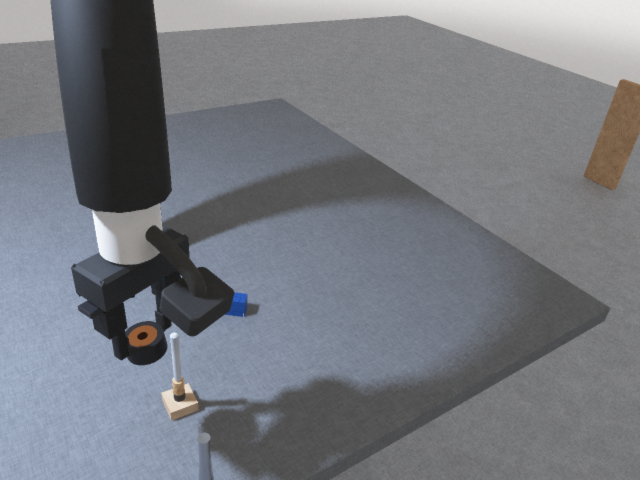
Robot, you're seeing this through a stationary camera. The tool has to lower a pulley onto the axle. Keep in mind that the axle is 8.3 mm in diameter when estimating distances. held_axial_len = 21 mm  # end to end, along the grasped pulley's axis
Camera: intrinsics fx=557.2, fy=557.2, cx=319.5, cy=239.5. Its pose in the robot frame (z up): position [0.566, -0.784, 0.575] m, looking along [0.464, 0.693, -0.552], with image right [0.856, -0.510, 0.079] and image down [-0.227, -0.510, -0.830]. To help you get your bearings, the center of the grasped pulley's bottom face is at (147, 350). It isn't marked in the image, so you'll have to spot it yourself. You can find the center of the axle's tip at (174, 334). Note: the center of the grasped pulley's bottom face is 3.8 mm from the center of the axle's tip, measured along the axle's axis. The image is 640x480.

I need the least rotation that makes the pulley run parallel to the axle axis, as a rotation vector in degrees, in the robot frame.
[0, 7, 0]

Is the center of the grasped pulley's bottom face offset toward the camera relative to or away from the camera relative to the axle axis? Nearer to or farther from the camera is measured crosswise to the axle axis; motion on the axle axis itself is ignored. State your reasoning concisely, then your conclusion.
Lower end at (147, 350), axle at (174, 334)
Gap along the axis ≈ 3.8 mm
Pushed straight on, it lands at (147, 353)
Its miss has a component of 14.7 px toward the camera
Scale that way ≈ 0.69 px/mm
Offset = 14.7 / 0.69 = 21.3 mm
=> Toward

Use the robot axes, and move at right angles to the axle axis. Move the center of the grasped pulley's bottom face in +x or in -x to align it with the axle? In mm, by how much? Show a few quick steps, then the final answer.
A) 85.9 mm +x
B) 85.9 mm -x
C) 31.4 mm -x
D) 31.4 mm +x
Move right ≈ 27.3 mm, along [0.97, -0.23, 0.00]
Move away from the camera ≈ 21.3 mm, along [0.23, 0.97, 0.00]
x: 27.3 × 0.97 + 21.3 × 0.23 = 31.4 mm
=> D

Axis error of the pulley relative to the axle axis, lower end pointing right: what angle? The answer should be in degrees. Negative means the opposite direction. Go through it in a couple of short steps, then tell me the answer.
Lower end at (147, 350)
20 mm back along its center line: (142, 336)
If it were straight, that would be at (145, 335)
The difference has a component of 2.8 px left
At about 1.09 px/mm, that's 2.8 / 1.09 = 2.6 mm
Its rear end leans asin(2.6 / 20) = 7° that way, so its lower end points right
=> 7

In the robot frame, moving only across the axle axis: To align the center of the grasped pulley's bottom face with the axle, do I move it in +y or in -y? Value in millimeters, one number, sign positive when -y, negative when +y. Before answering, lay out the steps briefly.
Move right ≈ 27.3 mm, along [0.97, -0.23, 0.00]
Move away from the camera ≈ 21.3 mm, along [0.23, 0.97, 0.00]
y: 27.3 × -0.23 + 21.3 × 0.97 = 14.4 mm
=> -14.4

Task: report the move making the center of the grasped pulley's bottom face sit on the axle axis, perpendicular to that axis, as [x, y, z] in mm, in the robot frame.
[31.5, 14.4, 0.0]

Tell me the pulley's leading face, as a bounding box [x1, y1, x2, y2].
[126, 335, 167, 365]

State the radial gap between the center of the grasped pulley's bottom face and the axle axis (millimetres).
34.6 mm
